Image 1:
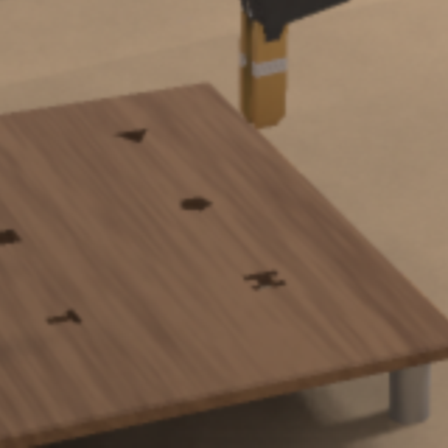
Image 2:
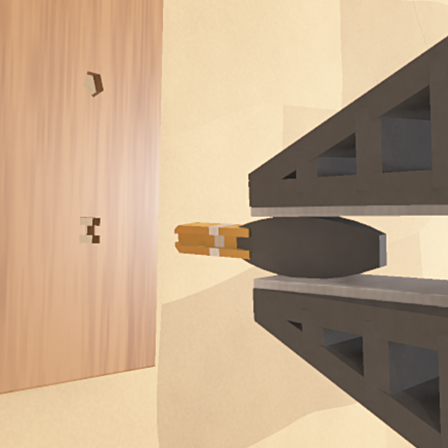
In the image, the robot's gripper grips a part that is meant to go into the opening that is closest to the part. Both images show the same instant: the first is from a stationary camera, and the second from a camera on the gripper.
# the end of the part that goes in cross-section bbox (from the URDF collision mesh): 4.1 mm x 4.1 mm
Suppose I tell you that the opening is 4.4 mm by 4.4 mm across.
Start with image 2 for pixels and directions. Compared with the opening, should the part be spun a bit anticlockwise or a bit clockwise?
clockwise
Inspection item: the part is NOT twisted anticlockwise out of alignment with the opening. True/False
False
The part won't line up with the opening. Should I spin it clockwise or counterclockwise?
Spin it 8° clockwise.
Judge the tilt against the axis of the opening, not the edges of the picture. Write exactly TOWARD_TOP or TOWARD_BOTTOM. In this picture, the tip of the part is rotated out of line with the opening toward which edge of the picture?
TOWARD_TOP
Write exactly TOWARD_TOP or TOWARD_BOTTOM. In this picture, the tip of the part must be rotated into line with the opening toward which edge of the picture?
TOWARD_BOTTOM
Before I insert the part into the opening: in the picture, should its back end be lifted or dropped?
Lifted
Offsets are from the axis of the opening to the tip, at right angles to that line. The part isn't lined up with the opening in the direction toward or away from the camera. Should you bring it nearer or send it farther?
Farther
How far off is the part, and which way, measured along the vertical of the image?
1 mm toward the bottom
